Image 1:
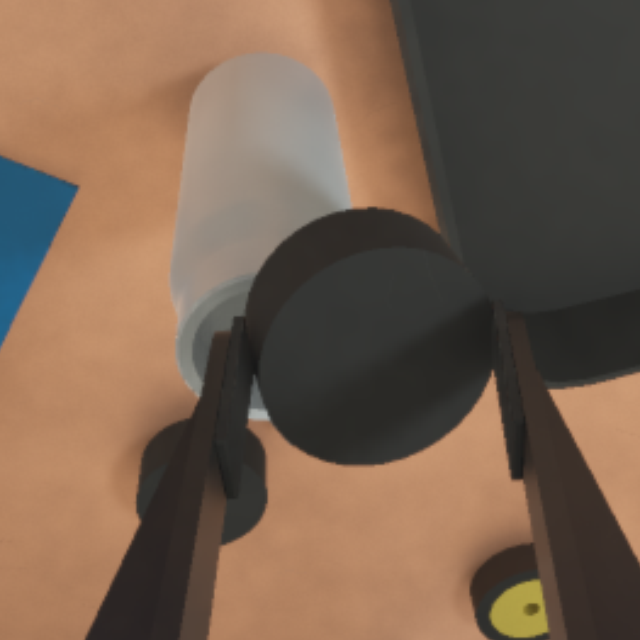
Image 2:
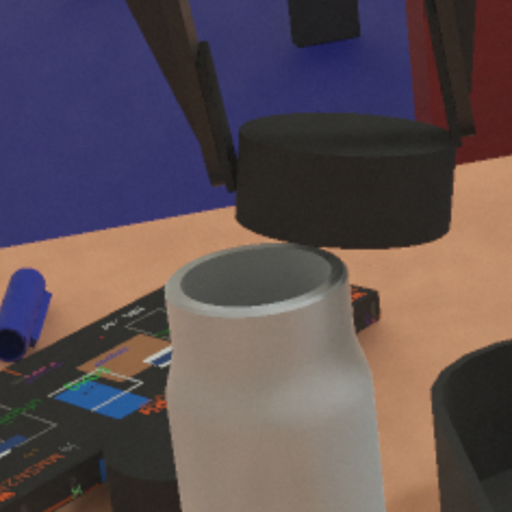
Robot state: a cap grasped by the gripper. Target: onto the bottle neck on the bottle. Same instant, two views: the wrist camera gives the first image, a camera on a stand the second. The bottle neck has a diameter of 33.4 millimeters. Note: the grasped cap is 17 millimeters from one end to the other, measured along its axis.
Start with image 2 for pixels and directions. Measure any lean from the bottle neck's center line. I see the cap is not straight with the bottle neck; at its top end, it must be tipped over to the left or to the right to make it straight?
It must be tipped to the left.

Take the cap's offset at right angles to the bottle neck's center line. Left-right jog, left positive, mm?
17 mm

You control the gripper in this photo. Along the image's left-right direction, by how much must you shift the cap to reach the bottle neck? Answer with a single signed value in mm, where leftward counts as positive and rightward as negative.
+17 mm

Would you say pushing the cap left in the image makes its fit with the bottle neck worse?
No

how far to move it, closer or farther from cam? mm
closer, 9 mm

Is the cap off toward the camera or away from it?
away

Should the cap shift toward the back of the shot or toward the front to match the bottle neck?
Toward the front

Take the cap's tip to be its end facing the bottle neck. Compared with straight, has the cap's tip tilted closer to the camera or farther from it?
Closer to the camera.
